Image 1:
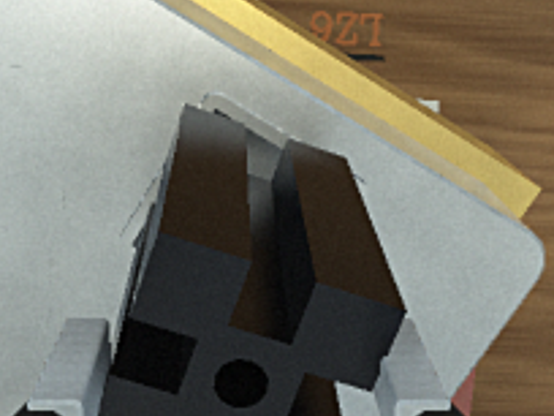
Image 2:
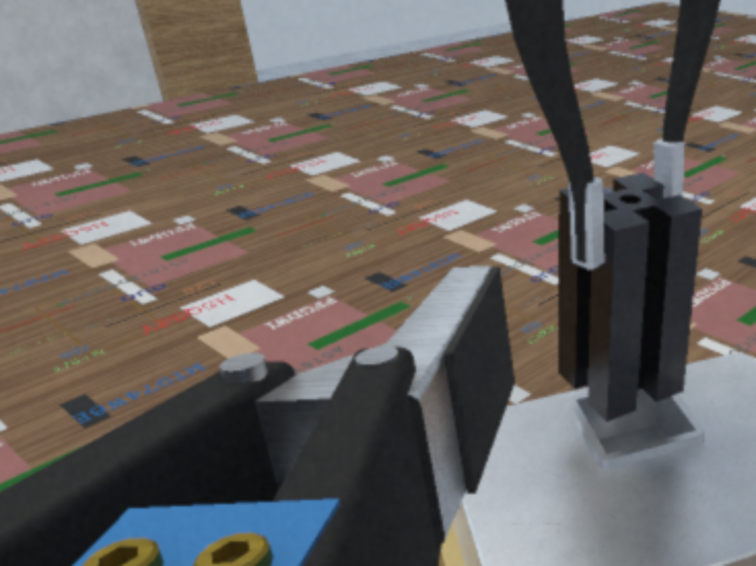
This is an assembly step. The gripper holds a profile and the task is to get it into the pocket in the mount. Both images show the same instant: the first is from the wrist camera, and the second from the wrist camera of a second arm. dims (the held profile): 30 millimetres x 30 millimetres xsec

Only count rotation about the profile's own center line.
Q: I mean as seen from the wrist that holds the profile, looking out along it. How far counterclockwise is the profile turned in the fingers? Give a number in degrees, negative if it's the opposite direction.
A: -19
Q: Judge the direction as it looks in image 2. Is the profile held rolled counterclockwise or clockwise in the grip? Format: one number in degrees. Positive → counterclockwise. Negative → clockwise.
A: -19
